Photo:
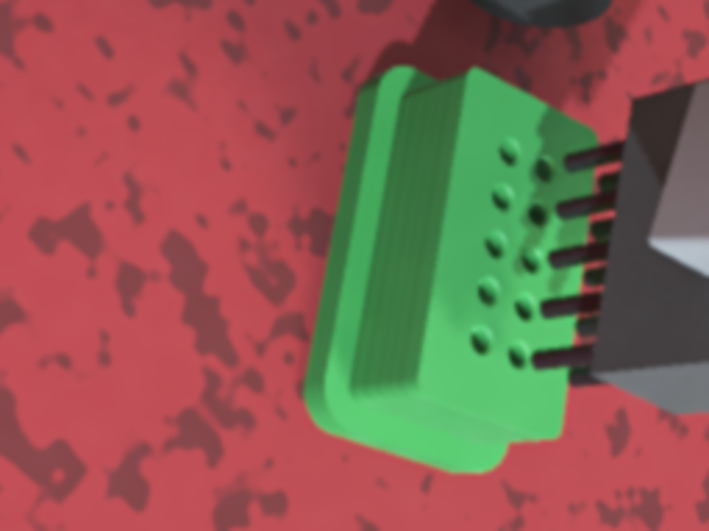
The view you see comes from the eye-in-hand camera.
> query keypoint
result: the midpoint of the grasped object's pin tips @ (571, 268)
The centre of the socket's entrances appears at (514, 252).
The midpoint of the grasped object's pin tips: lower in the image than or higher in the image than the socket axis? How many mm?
1.9 mm lower
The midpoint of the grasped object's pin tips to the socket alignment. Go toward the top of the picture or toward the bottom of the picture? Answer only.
Up
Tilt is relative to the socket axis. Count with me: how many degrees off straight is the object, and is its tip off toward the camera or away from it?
2 degrees, toward the camera.
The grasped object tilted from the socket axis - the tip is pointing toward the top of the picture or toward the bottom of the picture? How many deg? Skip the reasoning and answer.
1° up
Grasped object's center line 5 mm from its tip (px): (629, 258)
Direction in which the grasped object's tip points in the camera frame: [-0.64, 0.16, 0.75]
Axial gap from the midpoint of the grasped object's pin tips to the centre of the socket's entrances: 6.1 mm
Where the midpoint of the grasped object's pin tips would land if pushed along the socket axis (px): (509, 280)
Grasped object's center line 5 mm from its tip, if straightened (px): (627, 258)
